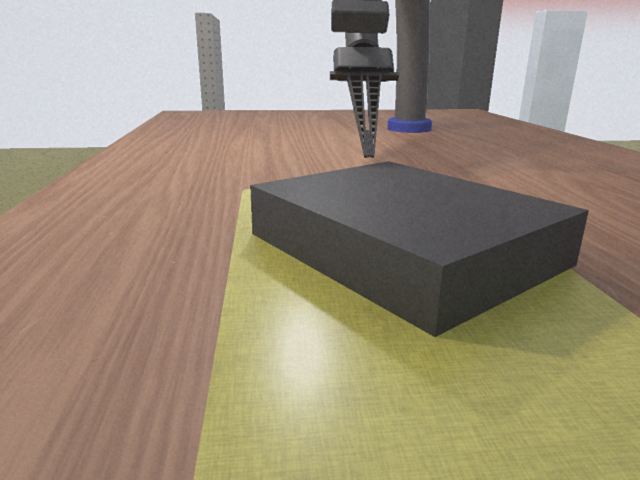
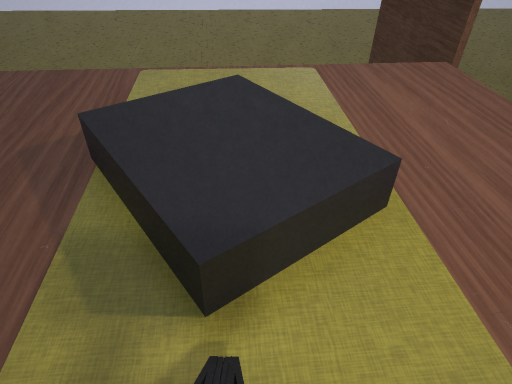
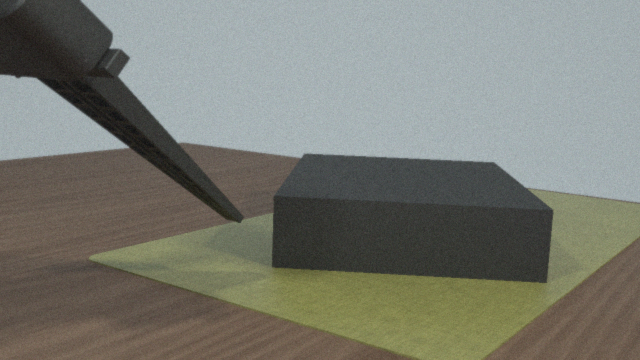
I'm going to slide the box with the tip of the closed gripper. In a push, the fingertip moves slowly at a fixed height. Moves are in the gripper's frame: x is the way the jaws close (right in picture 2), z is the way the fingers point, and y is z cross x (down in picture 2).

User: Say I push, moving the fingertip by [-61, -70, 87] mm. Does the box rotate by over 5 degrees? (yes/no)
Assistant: no

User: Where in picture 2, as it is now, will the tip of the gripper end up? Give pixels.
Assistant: [140, 186]
